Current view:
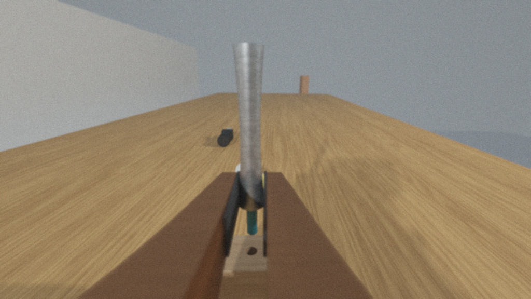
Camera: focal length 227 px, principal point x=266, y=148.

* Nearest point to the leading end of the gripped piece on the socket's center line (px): x=251, y=233
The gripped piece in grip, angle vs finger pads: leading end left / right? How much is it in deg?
0.0°
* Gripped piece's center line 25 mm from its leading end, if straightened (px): x=251, y=176
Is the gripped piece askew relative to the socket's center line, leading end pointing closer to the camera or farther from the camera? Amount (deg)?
1.1° closer
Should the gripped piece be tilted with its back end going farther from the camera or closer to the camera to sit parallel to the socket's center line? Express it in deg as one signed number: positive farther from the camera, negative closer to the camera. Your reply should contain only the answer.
-1.1
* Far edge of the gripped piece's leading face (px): x=252, y=228
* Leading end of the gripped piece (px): x=252, y=231
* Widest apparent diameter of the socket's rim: 12 px
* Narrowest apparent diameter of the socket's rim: 9 px
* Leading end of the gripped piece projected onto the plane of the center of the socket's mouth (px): x=252, y=248
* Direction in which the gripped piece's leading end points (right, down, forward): [0.00, 0.96, 0.29]
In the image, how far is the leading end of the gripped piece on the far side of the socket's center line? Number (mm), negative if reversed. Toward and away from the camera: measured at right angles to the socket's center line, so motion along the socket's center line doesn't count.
1.2
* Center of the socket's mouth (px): x=251, y=250
